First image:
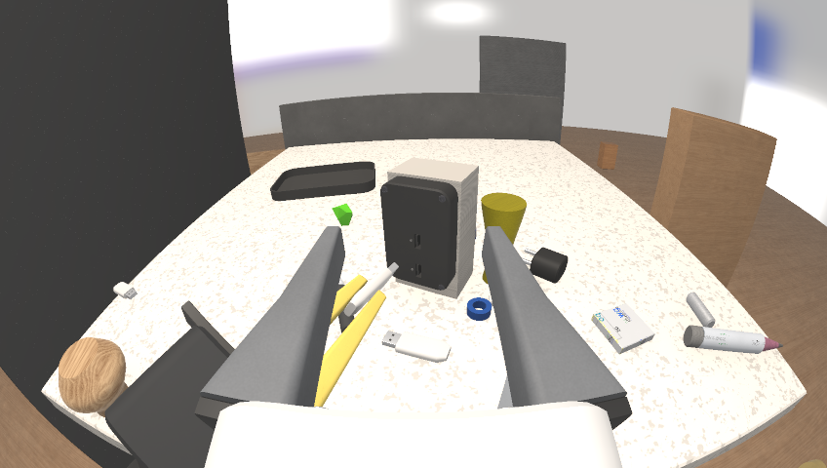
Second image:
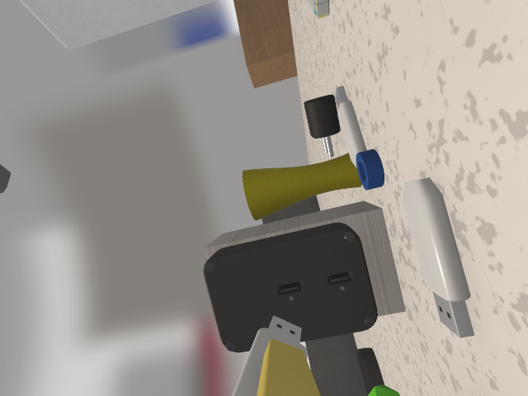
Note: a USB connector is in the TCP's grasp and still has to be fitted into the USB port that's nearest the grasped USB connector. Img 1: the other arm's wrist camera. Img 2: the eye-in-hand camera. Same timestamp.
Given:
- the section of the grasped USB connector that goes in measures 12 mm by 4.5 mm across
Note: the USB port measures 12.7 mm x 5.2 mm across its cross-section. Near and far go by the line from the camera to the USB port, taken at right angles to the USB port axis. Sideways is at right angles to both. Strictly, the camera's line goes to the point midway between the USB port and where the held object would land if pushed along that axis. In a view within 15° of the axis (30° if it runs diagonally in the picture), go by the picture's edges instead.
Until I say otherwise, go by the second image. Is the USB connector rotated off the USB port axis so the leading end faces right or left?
right
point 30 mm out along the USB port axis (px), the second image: (287, 317)
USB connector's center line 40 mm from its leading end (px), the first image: (359, 300)
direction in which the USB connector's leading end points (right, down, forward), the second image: [0.19, -0.07, 0.98]
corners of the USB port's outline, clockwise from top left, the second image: (276, 286), (299, 281), (301, 290), (278, 295)
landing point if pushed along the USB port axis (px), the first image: (418, 242)
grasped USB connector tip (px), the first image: (392, 269)
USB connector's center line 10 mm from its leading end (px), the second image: (282, 341)
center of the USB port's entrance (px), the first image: (417, 241)
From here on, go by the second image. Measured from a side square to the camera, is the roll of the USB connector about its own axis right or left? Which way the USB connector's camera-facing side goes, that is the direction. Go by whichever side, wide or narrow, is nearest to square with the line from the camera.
right
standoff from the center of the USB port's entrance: 39.3 mm
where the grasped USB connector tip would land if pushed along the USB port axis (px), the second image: (288, 286)
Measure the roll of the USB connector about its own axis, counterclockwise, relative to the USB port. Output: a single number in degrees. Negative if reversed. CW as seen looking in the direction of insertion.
-34
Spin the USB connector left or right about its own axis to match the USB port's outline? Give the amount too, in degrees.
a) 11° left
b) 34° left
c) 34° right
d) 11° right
b
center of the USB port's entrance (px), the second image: (288, 288)
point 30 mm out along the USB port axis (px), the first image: (397, 261)
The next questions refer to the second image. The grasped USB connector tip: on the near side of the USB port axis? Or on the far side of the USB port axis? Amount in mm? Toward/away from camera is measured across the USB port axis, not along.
near side, 1.2 mm
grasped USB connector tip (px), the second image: (285, 326)
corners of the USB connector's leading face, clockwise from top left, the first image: (394, 261), (399, 266), (391, 276), (386, 272)
